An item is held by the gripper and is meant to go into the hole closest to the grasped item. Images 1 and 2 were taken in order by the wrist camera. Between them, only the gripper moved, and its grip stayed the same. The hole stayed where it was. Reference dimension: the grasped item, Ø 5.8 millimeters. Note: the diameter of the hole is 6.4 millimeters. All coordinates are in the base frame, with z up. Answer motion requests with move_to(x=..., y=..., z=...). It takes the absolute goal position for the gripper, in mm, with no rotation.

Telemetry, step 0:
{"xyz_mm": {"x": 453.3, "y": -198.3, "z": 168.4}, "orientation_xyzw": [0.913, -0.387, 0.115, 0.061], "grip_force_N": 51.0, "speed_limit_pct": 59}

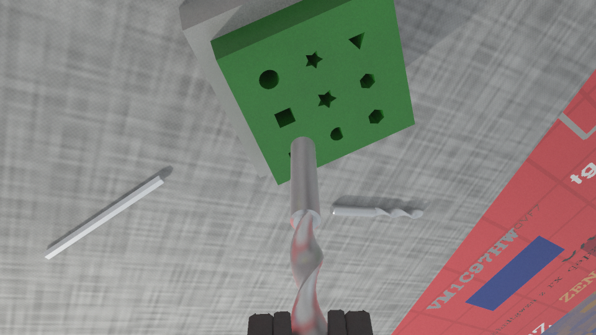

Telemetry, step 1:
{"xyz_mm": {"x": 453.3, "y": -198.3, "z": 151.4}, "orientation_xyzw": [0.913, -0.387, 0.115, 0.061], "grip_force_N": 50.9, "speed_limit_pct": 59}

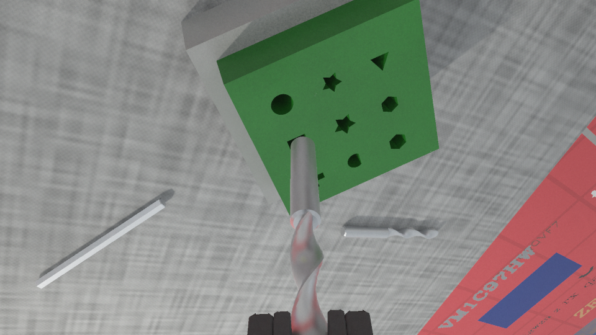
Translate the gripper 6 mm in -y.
move_to(x=453.3, y=-204.3, z=151.4)
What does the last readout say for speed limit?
59%
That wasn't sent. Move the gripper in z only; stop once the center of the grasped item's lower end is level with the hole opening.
move_to(x=453.3, y=-198.3, z=129.3)
